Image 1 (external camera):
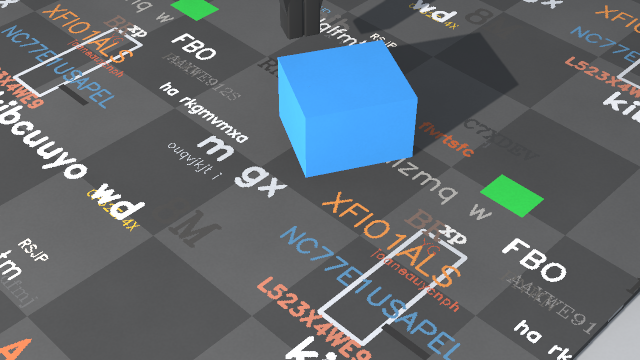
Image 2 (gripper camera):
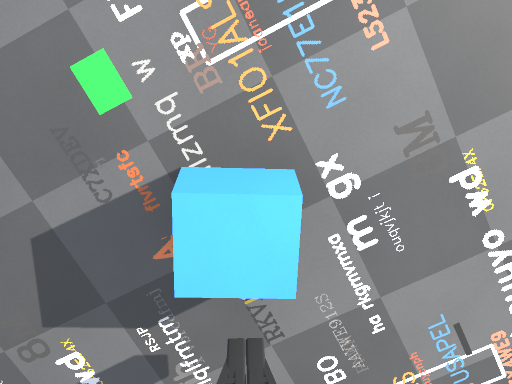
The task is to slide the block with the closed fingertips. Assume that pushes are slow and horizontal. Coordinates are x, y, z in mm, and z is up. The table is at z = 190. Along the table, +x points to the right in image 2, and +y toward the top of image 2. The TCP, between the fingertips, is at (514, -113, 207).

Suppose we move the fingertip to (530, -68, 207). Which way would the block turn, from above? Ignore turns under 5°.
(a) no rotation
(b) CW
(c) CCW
c

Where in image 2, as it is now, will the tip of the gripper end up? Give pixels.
(297, 226)

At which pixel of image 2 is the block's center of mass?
(236, 230)
